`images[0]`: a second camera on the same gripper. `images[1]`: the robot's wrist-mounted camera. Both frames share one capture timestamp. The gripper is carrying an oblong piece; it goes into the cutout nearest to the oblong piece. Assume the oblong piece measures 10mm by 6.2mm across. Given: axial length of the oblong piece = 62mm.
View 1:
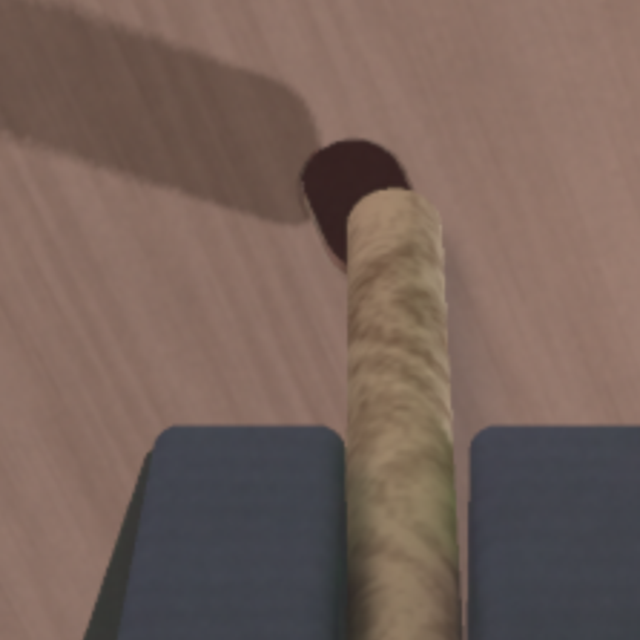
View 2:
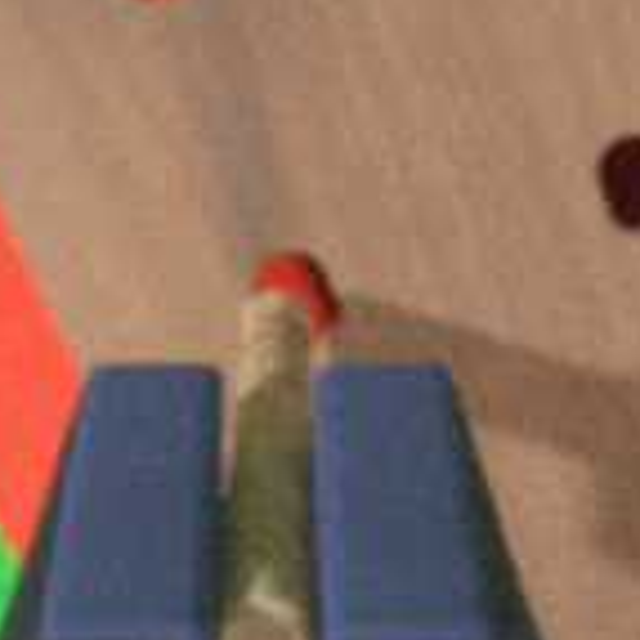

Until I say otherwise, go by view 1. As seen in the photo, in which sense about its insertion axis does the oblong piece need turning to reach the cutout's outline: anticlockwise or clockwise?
anticlockwise
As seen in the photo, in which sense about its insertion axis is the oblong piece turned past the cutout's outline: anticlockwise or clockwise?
clockwise
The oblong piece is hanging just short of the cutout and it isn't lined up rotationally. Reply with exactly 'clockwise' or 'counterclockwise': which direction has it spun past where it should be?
clockwise
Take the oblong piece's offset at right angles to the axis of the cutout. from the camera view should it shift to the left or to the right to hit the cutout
to the left
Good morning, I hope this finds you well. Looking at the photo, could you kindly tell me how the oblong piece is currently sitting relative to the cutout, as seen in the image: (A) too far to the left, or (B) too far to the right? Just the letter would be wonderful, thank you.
B
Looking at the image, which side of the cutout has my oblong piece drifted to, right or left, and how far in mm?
Right, 2.1 mm
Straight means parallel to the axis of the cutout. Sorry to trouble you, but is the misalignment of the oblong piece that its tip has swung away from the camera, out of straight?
No
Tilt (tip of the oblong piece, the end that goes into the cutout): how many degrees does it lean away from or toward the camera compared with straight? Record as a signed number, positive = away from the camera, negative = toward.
-10°
